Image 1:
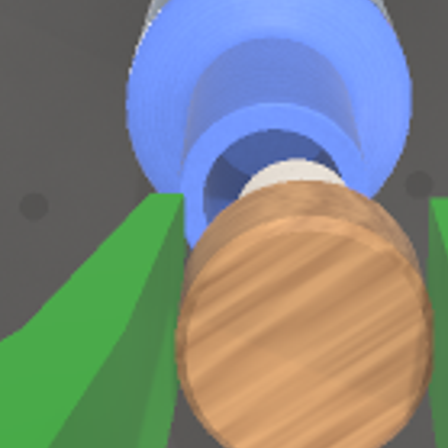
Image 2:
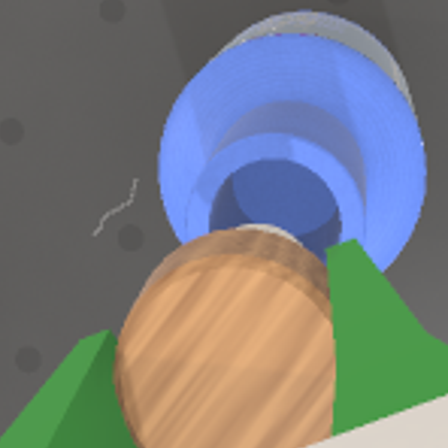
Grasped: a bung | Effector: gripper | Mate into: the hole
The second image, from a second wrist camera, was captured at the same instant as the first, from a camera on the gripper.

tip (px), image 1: (295, 220)
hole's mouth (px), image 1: (273, 198)
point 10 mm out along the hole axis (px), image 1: (275, 233)
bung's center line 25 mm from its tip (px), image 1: (305, 325)
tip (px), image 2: (258, 281)
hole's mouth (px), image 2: (274, 225)
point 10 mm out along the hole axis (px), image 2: (269, 245)
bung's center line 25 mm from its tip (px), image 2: (238, 362)
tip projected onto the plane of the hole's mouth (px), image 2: (267, 251)
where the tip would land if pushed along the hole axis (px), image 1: (291, 175)

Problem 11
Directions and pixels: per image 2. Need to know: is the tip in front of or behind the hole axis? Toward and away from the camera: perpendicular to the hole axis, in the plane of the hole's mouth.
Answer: behind

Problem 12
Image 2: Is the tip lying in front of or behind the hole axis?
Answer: behind

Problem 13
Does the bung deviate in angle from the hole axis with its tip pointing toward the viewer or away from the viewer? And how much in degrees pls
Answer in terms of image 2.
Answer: toward, 1 deg

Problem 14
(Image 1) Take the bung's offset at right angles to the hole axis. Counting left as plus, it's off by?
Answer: -2 mm

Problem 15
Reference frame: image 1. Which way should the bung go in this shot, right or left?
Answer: It should go left.
